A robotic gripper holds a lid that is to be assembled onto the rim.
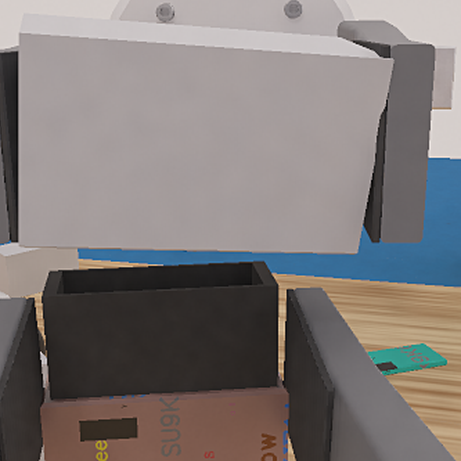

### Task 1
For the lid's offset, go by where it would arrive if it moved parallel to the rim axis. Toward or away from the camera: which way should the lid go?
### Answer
Away from the camera
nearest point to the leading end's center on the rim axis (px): (156, 193)
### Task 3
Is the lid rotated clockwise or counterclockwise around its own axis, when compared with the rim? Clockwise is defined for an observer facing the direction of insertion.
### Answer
counterclockwise
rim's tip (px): (159, 277)
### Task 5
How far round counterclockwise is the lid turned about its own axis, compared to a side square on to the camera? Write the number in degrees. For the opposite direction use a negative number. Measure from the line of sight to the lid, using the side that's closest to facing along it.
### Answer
+11
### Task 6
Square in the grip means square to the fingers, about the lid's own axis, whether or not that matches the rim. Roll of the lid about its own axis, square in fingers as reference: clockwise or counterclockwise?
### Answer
counterclockwise
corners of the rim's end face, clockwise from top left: (49, 270), (264, 260), (278, 285), (41, 296)
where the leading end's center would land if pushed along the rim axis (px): (185, 323)
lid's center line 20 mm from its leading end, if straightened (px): (178, 69)
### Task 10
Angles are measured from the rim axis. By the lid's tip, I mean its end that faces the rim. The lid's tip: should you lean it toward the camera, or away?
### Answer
toward
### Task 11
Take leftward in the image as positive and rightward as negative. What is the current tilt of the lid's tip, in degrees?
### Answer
6°
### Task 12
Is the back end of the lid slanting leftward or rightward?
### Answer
It slants rightward.
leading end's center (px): (182, 225)
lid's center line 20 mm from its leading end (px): (196, 72)
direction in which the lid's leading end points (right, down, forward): [-0.09, 0.91, 0.40]
